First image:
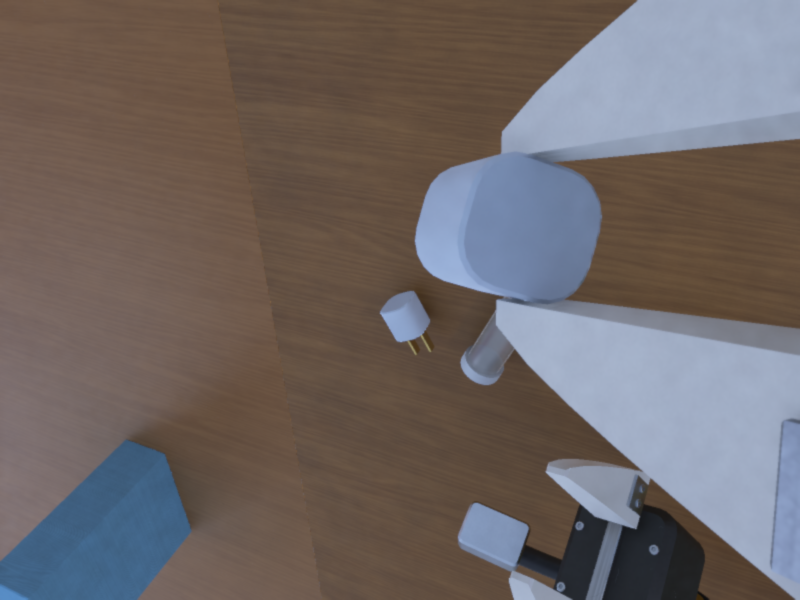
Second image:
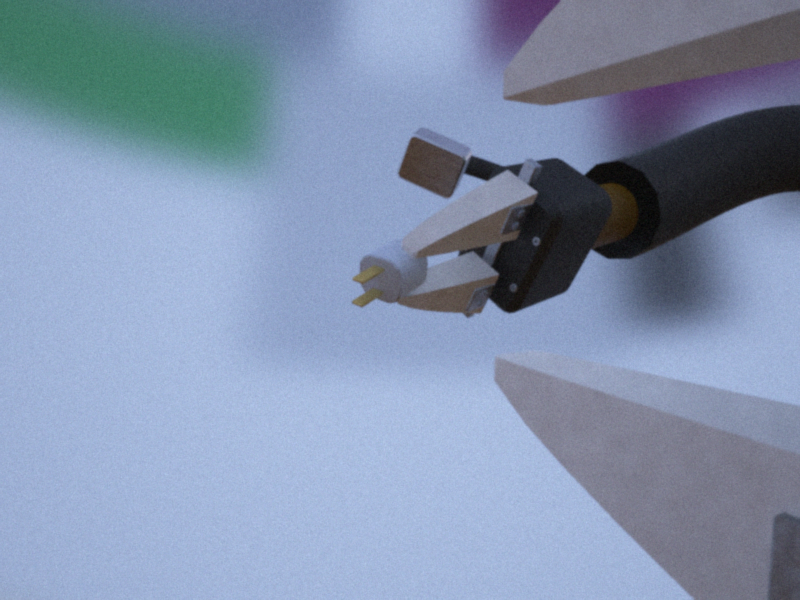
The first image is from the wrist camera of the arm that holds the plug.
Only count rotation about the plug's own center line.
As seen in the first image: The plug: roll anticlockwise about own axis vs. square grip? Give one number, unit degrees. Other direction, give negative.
-16
